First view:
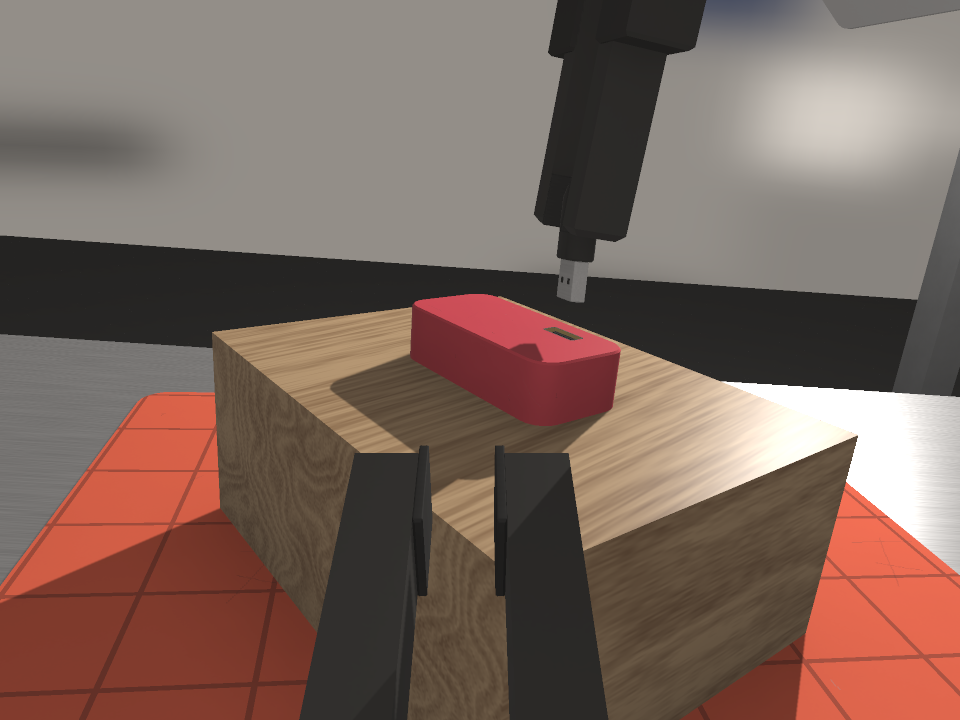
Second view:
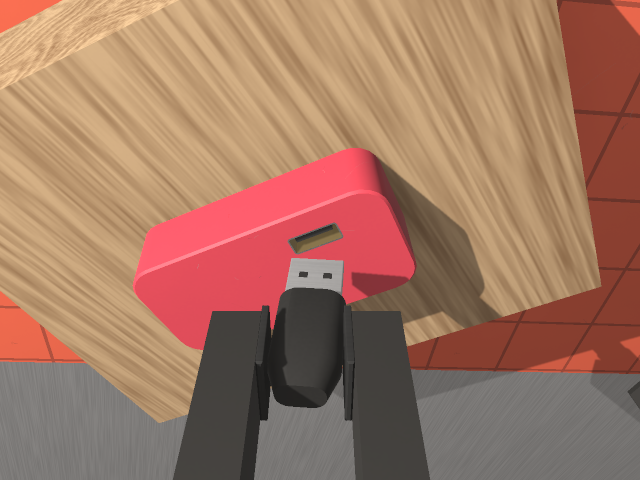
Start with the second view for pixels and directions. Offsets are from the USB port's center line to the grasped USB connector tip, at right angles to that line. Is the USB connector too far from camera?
No
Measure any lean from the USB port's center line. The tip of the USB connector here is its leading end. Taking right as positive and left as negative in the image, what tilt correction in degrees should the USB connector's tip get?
-8°
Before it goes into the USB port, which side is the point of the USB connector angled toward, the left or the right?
It's angled toward the right.
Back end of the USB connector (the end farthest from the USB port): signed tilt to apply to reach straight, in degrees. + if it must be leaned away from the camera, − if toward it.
3°
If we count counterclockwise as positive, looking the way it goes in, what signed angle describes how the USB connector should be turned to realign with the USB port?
24°
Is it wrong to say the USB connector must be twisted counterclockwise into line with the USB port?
No
